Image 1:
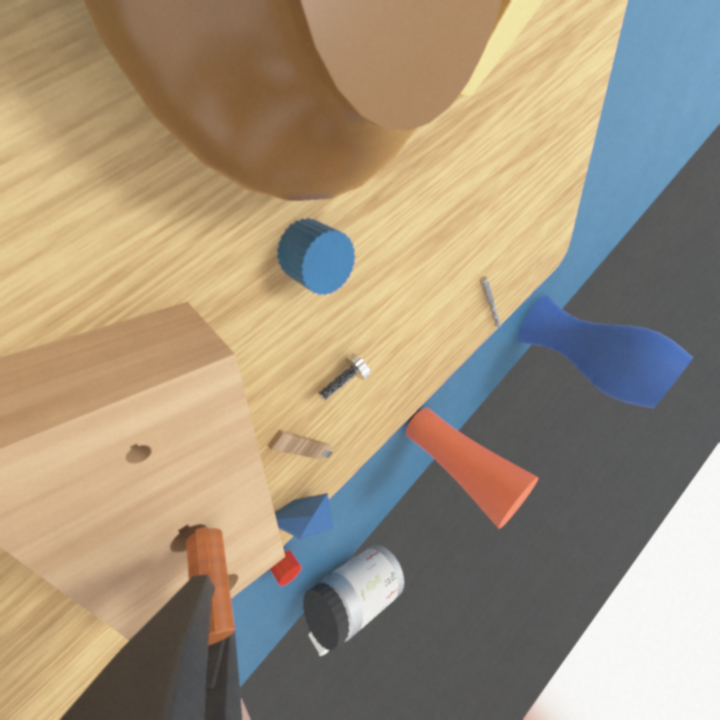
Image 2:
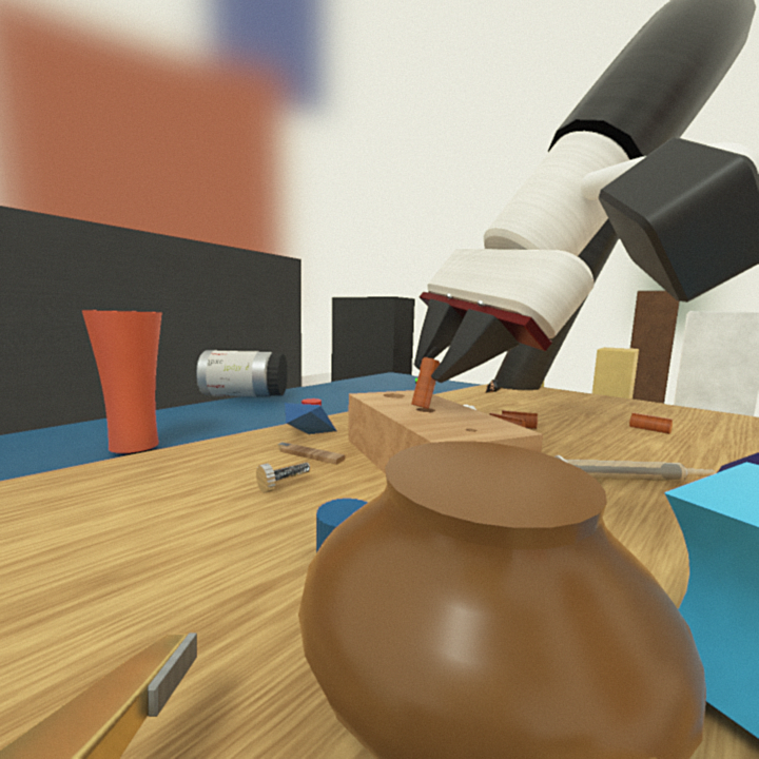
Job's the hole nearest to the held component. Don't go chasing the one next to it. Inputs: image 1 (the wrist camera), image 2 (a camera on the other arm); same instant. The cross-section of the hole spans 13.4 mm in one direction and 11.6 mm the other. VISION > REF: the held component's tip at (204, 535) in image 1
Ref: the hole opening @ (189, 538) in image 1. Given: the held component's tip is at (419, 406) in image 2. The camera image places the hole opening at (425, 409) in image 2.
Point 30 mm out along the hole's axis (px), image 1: (227, 621)
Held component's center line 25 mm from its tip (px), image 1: (212, 621)
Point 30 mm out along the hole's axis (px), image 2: (428, 361)
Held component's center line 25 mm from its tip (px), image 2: (429, 367)
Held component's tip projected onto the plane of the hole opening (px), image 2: (419, 410)
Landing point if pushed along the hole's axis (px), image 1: (201, 530)
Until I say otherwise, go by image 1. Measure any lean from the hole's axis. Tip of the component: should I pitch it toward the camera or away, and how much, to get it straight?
Away, 8°
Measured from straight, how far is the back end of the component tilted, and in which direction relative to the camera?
8°, away from the camera
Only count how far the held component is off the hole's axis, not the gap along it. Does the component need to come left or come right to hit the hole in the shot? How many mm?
Left, 4 mm
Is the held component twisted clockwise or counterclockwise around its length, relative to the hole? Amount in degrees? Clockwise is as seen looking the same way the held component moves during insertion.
Clockwise, 2 degrees
